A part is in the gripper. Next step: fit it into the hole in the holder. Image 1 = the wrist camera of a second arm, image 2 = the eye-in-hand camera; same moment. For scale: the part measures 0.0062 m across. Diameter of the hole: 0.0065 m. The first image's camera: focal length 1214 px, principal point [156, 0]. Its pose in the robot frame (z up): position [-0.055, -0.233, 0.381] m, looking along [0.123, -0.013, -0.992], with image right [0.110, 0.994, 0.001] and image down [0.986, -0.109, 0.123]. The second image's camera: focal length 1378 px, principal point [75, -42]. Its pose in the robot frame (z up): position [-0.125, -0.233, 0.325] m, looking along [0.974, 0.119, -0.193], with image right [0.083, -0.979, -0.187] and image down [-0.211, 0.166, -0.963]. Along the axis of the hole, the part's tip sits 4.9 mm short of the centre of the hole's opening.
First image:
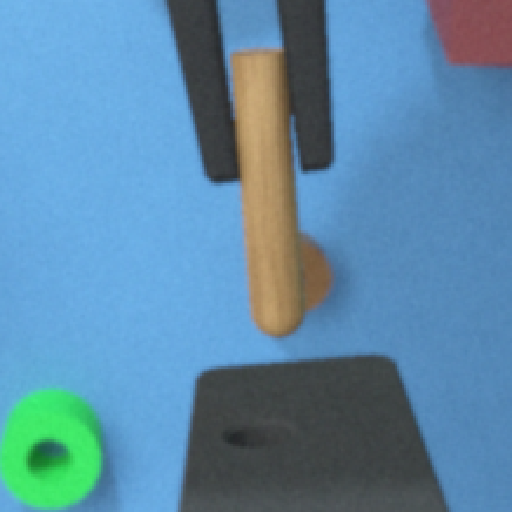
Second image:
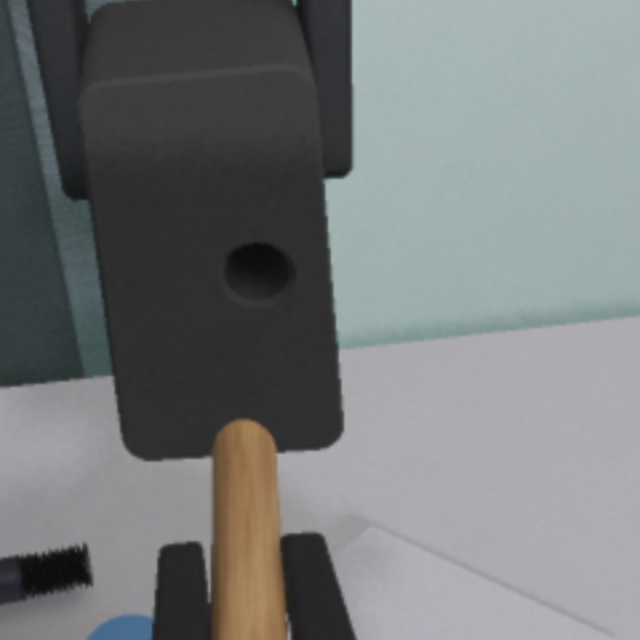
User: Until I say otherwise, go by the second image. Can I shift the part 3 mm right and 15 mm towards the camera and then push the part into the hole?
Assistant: Not yet. Swing the part's back end 3 degrees away from the camera, pivoting on its tip. Then make that move, and guide it straight in.
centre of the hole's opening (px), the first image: [259, 432]
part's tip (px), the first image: [279, 335]
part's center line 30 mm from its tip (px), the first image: [259, 70]
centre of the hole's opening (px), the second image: [257, 275]
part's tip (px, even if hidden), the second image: [243, 434]
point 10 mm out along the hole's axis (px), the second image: [264, 331]
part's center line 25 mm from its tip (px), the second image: [248, 615]
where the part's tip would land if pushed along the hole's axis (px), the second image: [241, 404]
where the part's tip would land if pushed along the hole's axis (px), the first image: [284, 378]
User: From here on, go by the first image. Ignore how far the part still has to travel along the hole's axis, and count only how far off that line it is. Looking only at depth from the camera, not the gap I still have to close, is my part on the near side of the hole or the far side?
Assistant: It's on the far side.
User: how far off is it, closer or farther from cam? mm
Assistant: farther, 15 mm
